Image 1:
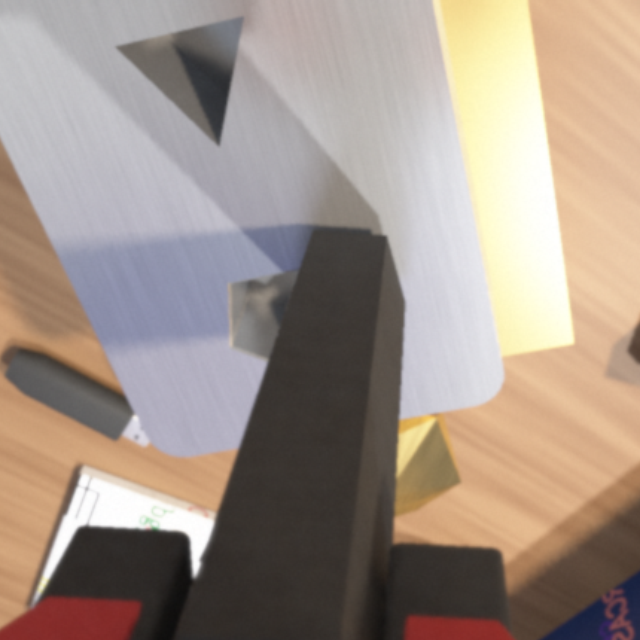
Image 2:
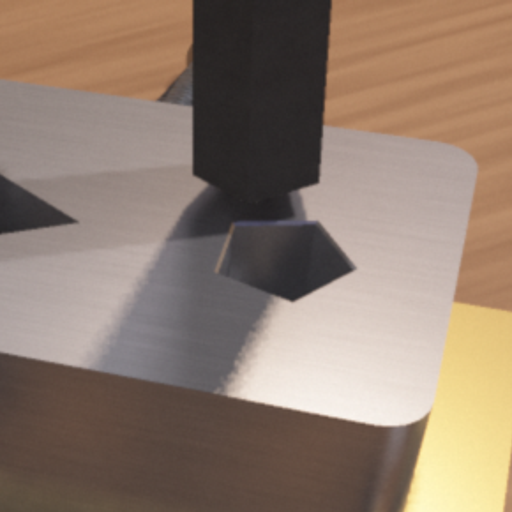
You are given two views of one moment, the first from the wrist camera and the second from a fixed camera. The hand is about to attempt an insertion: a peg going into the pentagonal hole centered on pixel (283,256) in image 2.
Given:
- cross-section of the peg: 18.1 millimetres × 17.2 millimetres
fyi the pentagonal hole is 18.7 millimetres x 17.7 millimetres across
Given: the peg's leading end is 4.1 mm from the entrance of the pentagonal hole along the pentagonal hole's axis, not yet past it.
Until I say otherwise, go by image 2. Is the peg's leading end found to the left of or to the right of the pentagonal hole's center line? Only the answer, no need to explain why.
Left
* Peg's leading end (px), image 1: [348, 279]

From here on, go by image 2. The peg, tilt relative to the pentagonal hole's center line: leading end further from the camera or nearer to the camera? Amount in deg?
Nearer, 1°
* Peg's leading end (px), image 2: [258, 169]

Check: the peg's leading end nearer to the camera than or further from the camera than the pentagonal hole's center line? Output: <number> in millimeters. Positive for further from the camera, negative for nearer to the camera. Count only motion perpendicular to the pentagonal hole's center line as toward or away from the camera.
14.5

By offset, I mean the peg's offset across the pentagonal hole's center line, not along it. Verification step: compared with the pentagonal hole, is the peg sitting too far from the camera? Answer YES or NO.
YES
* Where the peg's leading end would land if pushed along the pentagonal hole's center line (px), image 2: [255, 193]
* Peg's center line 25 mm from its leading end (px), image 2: [264, 5]

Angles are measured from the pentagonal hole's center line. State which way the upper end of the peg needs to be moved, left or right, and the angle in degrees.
Right, 5 degrees
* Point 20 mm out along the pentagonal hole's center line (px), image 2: [301, 130]
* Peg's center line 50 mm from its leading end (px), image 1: [315, 448]
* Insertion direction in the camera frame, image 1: [-0.01, -0.59, 0.81]
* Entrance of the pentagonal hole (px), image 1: [279, 321]
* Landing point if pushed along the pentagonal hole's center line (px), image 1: [350, 268]
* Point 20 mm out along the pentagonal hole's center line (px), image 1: [262, 386]

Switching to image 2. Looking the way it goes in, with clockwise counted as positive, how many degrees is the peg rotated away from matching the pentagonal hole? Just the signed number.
+16

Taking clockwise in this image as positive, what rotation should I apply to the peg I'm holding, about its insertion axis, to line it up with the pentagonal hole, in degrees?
-16°
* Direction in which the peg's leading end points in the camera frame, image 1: [0.00, -0.52, 0.85]
